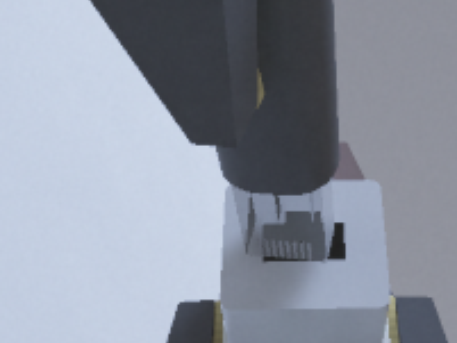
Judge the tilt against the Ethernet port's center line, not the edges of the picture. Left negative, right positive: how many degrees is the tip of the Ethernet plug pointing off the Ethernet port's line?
3°
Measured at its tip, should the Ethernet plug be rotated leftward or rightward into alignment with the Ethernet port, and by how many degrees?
Leftward, 3°
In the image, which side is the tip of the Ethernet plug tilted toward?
Right
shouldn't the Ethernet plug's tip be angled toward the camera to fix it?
no
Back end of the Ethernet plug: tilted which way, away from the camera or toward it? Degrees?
Away from the camera, 3°
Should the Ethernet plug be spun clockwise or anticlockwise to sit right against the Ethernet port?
anticlockwise
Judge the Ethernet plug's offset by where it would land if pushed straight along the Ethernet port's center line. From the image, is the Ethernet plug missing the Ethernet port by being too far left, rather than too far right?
Yes
